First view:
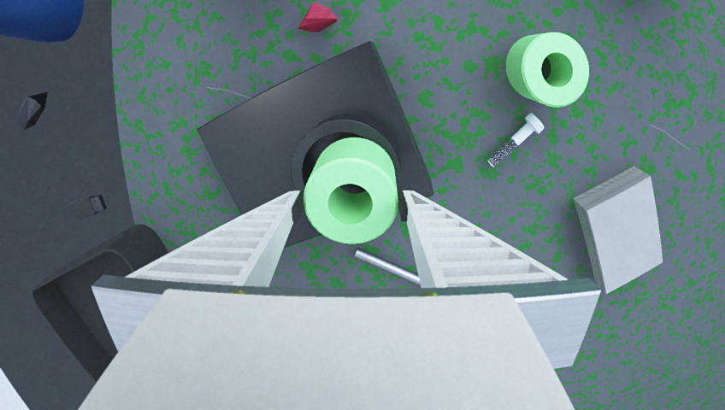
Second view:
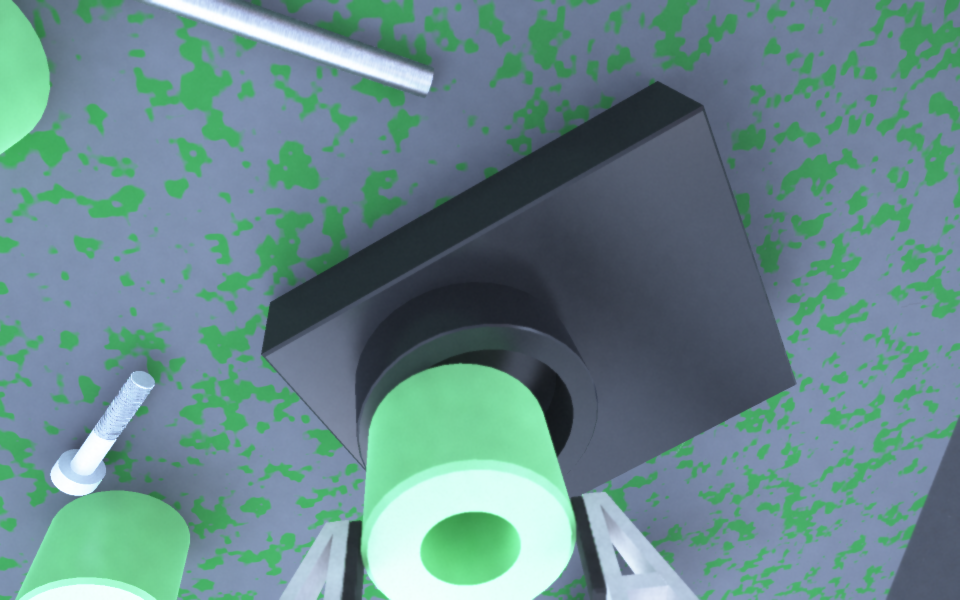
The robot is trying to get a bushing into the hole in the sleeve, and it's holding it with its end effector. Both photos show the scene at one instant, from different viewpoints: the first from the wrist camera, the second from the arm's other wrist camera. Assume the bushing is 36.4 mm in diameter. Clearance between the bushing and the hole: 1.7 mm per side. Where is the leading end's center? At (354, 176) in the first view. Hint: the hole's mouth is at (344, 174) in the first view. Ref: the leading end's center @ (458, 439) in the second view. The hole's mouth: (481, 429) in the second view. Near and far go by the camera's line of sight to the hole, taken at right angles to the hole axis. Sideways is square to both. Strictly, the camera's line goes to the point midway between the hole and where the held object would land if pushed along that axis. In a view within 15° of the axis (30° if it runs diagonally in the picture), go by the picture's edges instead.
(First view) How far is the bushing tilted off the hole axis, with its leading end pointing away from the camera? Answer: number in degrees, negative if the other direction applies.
-1
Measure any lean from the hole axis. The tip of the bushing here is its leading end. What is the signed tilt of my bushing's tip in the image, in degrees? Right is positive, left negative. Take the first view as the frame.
-5°
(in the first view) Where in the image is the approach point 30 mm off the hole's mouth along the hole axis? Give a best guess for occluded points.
(331, 198)
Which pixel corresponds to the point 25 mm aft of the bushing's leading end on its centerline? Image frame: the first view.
(351, 199)
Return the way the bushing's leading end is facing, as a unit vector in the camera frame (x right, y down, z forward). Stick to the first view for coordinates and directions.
[0.04, -0.43, 0.90]
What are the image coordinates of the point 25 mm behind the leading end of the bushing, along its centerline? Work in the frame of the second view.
(468, 530)
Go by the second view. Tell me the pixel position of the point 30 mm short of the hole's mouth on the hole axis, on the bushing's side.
(512, 543)
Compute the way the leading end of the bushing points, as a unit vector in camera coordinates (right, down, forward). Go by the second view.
[-0.10, -0.45, 0.89]
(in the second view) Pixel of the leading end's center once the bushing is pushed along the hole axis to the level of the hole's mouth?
(456, 433)
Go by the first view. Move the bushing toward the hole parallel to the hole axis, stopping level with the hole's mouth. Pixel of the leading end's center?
(355, 175)
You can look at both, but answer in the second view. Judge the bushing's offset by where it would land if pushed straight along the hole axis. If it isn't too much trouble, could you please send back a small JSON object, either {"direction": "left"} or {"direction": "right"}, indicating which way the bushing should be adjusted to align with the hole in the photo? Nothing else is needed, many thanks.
{"direction": "right"}
